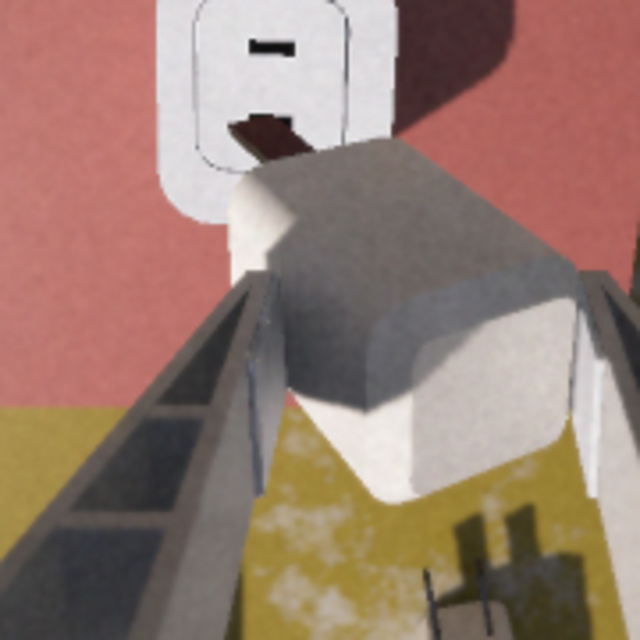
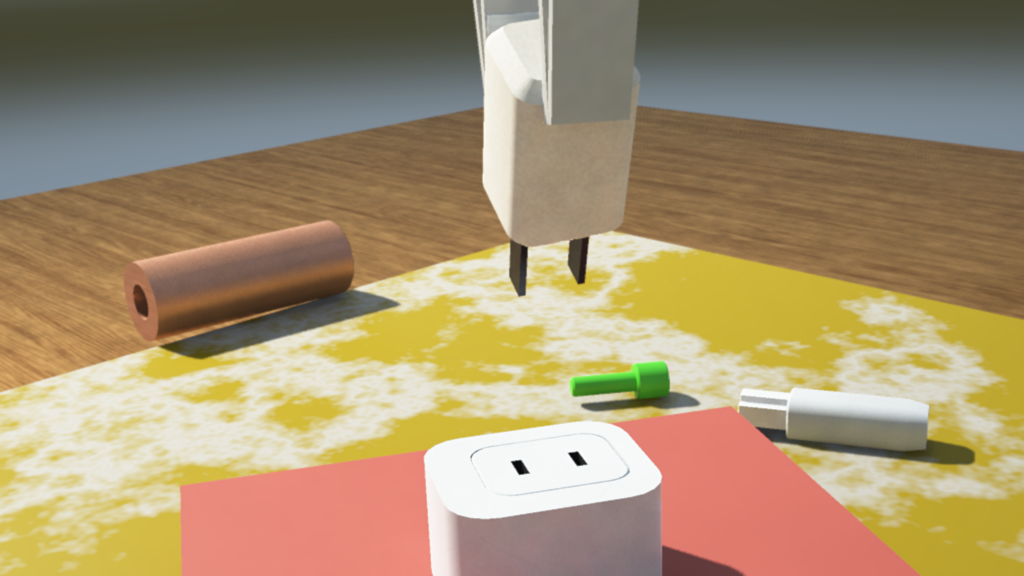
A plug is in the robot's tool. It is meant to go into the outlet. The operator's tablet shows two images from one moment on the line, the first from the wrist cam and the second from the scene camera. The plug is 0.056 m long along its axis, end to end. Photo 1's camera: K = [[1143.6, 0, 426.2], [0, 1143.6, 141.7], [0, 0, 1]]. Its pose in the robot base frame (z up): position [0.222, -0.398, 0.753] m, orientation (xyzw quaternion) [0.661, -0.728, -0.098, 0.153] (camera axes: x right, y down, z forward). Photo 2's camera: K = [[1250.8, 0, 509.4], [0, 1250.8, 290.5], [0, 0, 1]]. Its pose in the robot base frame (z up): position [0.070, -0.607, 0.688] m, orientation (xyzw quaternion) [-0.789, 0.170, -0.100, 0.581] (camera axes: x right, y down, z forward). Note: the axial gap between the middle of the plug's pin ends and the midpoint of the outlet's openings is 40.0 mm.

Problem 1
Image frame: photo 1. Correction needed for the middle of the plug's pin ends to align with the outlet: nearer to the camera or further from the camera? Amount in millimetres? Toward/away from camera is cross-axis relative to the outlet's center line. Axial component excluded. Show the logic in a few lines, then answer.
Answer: Photo 1: leading end at (251, 167), outlet at (271, 85)
Photo 2: leading end at (546, 281), outlet at (549, 462)
Let g be the gap along the axis, d the offset away from photo 1's camera, and s the offset to the right in photo 1
s ≈ -1.4 mm
In photo 1 it looks 11.0 mm out along the axis: 0.3 g + 0.95 d + 0.01 s = 11.0
In photo 2 it looks 36.7 mm out along the axis: 0.9 g - 0.07 d - 0.43 s = 36.7
Solving: g = 40.0 mm, d = -1.0 mm
Answer: 1.0 mm further
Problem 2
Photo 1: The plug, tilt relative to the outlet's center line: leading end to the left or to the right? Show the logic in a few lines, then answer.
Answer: Leading end at (251, 167)
50 mm back along its center line: (458, 362)
If it were straight, that would be at (225, 369)
The difference has a component of 235.9 px to the right
At about 10.58 px/mm, that's 235.9 / 10.58 = 22.3 mm
Its rear end leans asin(22.3 / 50) = 26° that way, so its leading end points to the left
Answer: Left
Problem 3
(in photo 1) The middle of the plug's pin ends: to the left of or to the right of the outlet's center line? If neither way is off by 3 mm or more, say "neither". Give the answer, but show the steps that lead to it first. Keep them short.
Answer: Leading end at (251, 167), outlet at (271, 85)
Gap along the axis ≈ 40.0 mm
Pushed straight in, it lands at (263, 78)
Its miss has a component of 8.4 px to the left
Scale that way ≈ 6.15 px/mm
Offset = 8.4 / 6.15 = 1.4 mm
Answer: neither
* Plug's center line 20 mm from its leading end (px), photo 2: (551, 205)
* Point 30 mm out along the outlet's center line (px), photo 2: (544, 329)
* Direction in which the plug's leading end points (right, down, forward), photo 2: [-0.03, 0.72, 0.69]
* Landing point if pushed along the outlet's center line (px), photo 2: (552, 459)
